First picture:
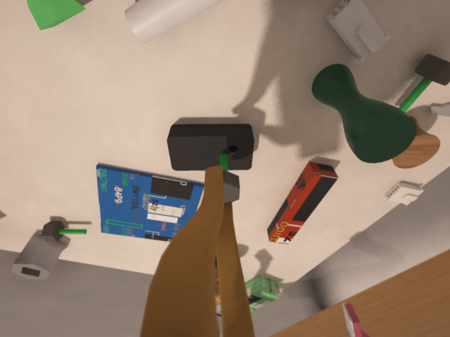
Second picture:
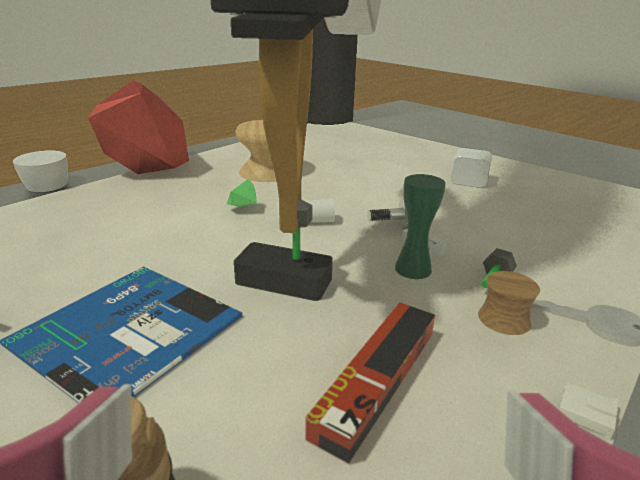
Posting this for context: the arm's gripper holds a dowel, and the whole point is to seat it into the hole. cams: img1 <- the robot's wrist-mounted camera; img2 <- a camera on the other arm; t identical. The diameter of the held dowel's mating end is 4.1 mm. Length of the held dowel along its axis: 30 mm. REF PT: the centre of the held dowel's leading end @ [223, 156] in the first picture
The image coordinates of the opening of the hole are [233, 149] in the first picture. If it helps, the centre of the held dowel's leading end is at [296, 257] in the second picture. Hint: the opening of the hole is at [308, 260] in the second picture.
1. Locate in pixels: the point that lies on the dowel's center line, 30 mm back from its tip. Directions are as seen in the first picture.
[224, 194]
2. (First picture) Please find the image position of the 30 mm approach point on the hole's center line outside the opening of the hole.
[236, 185]
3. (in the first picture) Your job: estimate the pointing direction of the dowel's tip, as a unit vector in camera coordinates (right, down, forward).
[-0.02, -0.65, 0.76]
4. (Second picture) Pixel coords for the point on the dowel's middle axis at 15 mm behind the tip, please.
[296, 232]
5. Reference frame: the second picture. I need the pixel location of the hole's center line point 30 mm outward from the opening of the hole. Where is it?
[309, 208]
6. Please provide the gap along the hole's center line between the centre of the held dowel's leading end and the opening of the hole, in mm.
2 mm
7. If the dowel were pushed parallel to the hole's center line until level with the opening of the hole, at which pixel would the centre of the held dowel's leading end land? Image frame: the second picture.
[296, 261]
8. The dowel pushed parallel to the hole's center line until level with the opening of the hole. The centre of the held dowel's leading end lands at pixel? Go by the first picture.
[223, 153]
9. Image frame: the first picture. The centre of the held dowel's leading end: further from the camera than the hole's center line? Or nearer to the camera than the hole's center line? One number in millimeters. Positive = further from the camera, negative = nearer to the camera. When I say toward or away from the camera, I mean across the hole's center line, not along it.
+3
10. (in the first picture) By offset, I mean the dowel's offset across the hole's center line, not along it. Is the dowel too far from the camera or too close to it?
Too far from the camera, by 3 mm.
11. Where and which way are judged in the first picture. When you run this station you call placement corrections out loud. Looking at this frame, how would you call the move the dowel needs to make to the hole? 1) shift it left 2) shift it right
2
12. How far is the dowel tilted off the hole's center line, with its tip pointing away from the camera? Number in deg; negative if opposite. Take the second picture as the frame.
0
